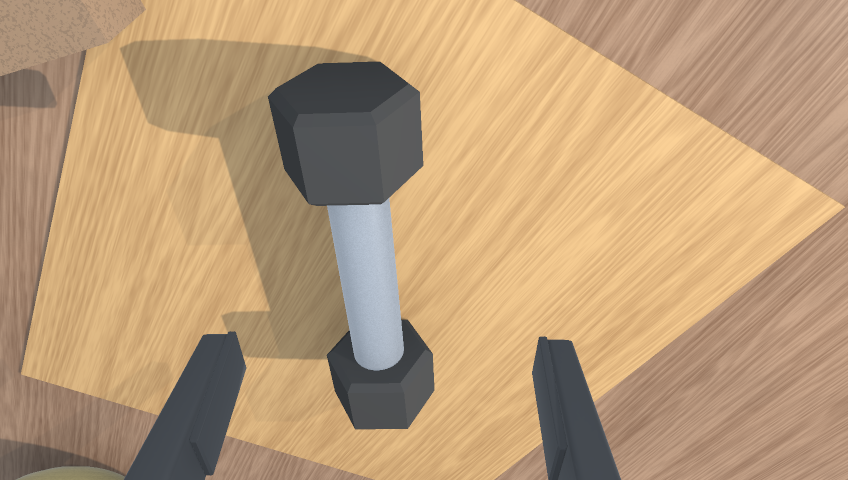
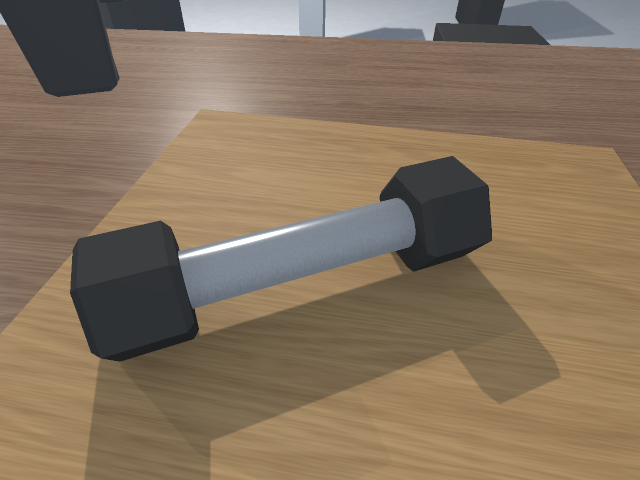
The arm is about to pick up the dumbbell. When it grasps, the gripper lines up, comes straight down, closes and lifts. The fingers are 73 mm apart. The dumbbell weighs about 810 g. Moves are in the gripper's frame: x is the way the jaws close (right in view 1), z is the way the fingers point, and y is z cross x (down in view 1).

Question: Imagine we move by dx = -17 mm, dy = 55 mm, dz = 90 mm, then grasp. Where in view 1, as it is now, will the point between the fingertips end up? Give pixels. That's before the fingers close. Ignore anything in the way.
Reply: [367, 269]

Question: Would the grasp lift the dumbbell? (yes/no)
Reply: yes
